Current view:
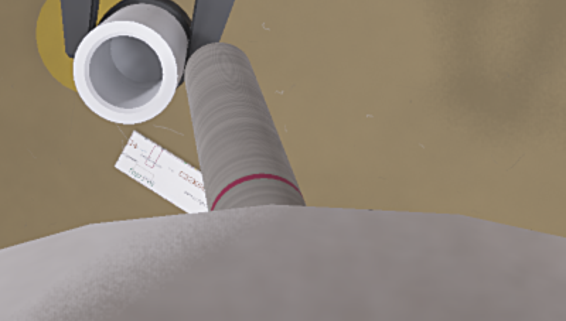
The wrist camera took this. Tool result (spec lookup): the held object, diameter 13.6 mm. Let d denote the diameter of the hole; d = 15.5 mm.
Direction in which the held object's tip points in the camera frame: [-0.11, -0.49, 0.86]
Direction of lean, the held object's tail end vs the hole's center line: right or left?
Right
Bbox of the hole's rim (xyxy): [88, 36, 162, 109]
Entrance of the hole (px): [125, 73]
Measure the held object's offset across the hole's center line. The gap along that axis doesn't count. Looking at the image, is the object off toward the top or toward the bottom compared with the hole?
It's off toward the top of the image.
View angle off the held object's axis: 23°
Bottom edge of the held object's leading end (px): [217, 105]
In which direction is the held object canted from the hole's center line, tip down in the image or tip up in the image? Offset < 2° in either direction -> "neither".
Up
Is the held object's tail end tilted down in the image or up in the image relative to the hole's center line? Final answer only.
Down
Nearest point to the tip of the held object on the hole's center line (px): [121, 78]
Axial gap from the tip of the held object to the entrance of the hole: 4.1 mm
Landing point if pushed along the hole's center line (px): [219, 70]
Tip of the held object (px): [218, 74]
